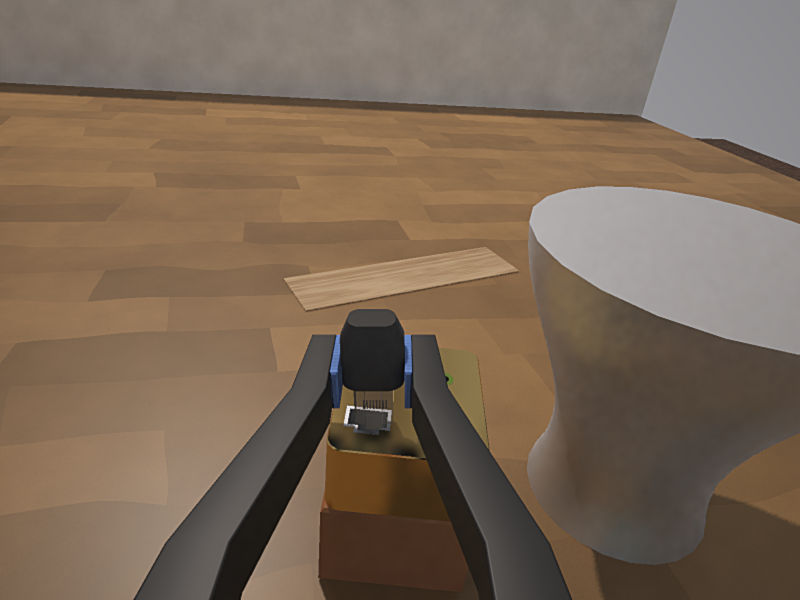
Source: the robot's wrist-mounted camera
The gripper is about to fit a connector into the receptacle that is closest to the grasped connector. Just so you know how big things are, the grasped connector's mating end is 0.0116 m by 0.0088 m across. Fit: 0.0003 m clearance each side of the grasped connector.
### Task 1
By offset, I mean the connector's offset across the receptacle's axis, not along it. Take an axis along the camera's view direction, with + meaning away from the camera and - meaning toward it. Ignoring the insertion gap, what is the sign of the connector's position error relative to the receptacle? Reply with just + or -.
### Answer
-

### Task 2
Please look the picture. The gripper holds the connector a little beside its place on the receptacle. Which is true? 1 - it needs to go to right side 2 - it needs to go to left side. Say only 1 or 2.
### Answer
2

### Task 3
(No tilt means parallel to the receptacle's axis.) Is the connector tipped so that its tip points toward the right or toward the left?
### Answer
Its tip points toward the right.
